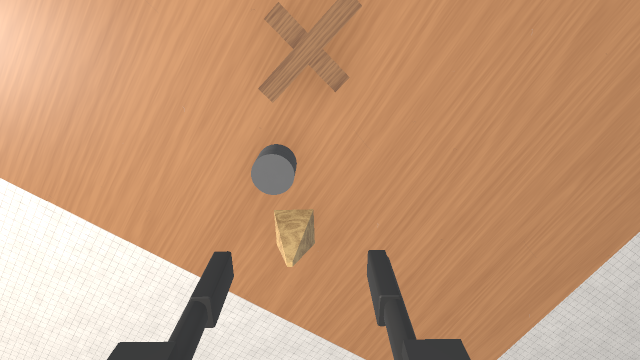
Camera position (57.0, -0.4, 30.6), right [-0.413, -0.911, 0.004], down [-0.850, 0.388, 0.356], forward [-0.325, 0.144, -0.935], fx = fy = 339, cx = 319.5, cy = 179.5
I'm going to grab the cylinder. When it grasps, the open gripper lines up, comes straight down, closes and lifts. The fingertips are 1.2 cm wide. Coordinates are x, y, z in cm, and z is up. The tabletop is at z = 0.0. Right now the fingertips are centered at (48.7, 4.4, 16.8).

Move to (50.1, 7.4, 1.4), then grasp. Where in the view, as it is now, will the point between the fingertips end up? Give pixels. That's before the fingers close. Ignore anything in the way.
(272, 163)

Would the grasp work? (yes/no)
yes

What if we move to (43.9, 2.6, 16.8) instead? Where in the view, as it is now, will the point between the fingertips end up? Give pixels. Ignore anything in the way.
(370, 321)

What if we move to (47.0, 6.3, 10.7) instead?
(290, 240)
